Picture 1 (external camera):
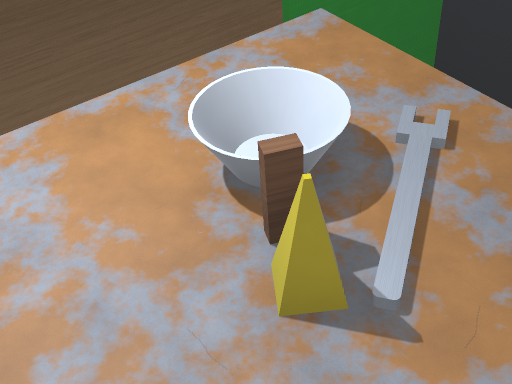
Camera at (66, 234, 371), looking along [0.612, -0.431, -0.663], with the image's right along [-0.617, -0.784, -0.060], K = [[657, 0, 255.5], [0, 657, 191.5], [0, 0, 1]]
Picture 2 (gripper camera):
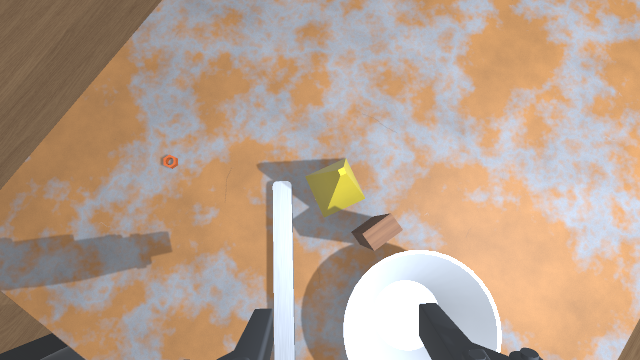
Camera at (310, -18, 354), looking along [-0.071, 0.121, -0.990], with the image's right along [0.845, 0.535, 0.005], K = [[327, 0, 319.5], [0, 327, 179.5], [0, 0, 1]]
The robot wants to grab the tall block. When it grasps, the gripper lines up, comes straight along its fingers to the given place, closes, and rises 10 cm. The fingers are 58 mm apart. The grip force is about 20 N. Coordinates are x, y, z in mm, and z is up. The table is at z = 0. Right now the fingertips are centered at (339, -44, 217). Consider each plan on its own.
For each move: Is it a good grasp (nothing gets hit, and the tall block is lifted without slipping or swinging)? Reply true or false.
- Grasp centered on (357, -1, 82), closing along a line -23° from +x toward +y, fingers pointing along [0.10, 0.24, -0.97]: true
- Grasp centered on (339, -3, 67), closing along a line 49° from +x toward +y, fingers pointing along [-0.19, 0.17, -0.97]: false
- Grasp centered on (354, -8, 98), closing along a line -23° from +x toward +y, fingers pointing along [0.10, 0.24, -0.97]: false
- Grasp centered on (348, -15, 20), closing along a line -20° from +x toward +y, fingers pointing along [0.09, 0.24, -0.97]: false
